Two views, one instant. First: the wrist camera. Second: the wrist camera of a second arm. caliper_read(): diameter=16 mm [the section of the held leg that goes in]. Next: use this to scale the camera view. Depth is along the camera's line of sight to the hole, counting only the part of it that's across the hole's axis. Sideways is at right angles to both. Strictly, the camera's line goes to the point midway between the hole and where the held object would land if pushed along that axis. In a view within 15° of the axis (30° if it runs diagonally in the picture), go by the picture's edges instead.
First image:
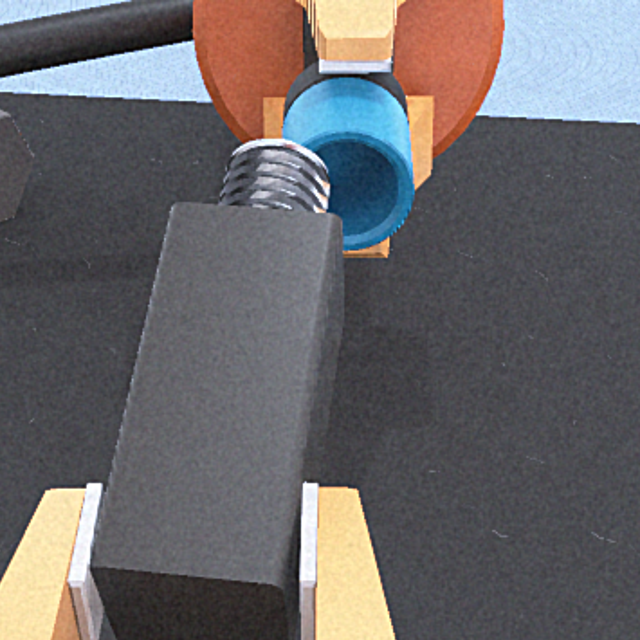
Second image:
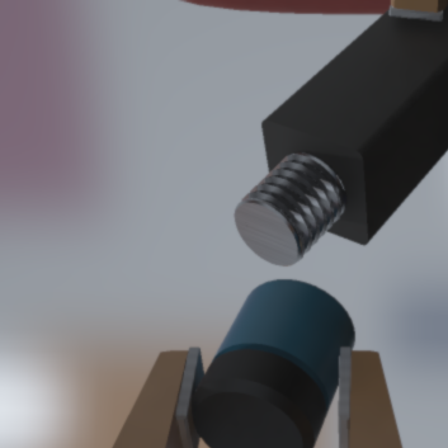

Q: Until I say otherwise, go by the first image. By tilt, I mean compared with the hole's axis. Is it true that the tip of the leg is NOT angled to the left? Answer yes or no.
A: yes
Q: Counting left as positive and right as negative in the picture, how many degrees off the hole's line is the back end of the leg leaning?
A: 6°
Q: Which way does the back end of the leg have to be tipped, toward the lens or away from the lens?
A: Toward the lens
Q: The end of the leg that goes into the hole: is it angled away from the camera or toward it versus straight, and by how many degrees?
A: Toward the camera, 18°
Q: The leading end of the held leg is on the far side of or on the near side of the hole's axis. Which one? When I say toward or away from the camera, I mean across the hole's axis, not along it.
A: near side
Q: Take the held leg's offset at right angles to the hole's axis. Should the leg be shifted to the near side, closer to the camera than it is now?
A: No
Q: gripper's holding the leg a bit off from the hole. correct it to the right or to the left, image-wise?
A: to the right
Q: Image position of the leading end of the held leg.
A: (278,175)
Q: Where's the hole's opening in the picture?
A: (346,193)
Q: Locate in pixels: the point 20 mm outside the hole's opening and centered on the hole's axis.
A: (347,261)
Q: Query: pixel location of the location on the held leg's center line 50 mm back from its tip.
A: (224,462)
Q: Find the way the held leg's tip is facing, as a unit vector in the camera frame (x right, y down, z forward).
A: [0.13, -0.88, 0.46]
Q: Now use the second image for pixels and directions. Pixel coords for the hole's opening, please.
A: (299,325)
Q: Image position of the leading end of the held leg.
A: (265,235)
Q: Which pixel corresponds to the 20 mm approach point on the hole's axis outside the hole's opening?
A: (329,262)
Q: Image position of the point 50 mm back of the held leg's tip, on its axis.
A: (399,99)
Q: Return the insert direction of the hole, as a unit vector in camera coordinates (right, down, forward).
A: [-0.25, 0.67, -0.70]
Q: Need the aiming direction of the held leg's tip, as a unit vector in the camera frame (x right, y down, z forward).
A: [-0.52, 0.67, -0.52]
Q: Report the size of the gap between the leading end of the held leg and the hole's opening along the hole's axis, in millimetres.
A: 12.2 mm
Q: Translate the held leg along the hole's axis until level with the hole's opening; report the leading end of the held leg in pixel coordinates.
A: (243,273)
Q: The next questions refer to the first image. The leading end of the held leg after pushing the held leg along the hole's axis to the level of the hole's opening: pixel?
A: (281,135)
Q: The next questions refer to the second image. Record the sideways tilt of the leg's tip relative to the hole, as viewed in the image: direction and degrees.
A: Left, 13°
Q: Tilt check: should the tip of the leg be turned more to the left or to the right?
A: right
